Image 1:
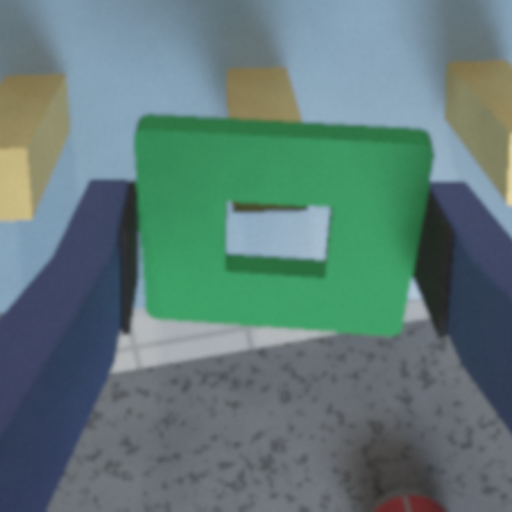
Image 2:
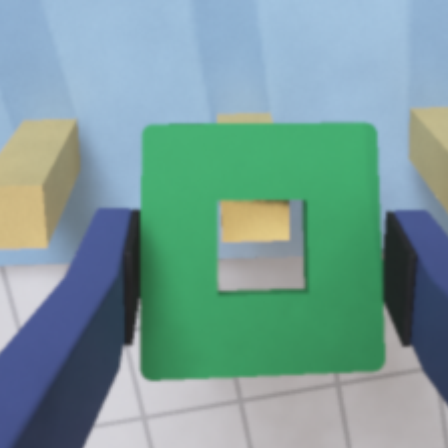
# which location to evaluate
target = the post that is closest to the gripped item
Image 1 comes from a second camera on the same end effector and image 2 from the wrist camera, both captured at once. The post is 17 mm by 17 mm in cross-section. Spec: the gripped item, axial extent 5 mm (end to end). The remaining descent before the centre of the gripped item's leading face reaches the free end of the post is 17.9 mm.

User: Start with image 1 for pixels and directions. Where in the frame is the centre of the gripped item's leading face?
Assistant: [277, 222]

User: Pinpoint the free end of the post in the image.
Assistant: [269, 176]

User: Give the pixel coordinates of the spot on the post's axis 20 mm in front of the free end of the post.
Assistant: [276, 223]

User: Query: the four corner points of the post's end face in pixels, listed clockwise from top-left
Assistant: [230, 142], [307, 139], [308, 211], [232, 213]

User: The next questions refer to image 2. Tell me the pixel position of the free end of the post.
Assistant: [255, 210]

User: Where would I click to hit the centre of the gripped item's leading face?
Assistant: [259, 243]

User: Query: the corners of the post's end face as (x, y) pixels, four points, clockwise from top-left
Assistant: [220, 179], [288, 177], [289, 240], [222, 242]

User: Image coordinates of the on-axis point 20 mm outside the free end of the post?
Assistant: [261, 251]

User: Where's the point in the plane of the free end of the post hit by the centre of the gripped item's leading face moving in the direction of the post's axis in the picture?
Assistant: [254, 206]

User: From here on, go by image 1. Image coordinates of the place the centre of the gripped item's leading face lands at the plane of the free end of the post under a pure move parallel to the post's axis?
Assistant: [270, 180]

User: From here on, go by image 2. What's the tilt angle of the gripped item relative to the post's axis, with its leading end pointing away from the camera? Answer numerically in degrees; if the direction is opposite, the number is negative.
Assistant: 18

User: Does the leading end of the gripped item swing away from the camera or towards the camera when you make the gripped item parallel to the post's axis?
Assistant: Towards

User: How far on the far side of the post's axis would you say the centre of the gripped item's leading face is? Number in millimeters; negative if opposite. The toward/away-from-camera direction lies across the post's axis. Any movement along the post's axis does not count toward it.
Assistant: -0.9

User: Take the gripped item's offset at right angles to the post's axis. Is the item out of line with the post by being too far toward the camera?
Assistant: Yes

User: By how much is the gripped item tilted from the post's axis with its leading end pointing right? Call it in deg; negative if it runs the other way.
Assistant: -8

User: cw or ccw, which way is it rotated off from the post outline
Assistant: cw

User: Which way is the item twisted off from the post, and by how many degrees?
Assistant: Clockwise, 2°

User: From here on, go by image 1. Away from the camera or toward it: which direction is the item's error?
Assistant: Away from the camera.

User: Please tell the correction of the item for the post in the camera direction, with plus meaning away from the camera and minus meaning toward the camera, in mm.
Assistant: -0.9 mm

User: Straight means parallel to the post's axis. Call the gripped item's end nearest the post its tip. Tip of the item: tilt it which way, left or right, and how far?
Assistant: 8° to the left

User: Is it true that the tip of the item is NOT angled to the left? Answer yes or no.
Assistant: yes
